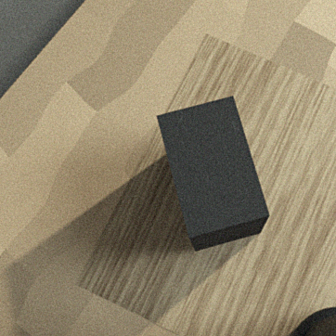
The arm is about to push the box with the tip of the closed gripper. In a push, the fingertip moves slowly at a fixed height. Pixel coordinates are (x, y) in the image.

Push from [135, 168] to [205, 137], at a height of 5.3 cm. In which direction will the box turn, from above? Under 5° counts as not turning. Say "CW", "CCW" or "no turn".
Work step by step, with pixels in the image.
In the image, it goes mostly right.
The center of mass is at [212, 179].
The push's line passes above the center of mass.
Pushing right, above the center of mass, turns it clockwise.
Answer: CW
